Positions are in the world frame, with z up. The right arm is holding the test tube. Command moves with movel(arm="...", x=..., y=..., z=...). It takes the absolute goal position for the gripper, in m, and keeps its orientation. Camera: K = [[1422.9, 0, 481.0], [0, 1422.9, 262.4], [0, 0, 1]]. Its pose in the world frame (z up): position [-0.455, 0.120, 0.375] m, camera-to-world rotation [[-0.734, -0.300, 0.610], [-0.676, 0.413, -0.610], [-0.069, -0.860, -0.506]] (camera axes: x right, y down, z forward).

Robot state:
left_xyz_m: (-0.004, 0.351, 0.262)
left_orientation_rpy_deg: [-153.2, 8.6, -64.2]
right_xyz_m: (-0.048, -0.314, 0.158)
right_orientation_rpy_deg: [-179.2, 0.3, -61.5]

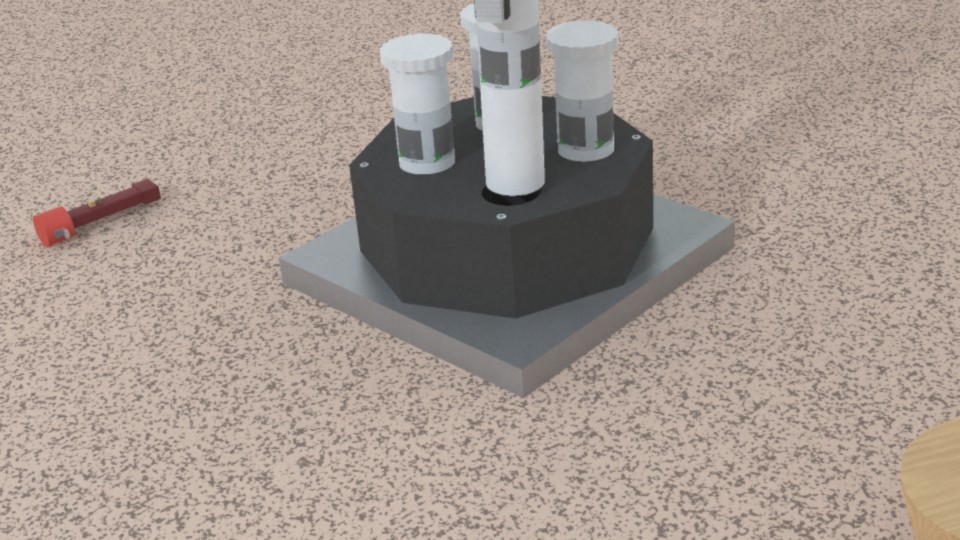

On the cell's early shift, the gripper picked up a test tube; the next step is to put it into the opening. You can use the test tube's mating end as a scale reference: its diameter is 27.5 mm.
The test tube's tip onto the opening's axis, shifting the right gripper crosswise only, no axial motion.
movel(arm="right", x=-0.048, y=-0.311, z=0.158)
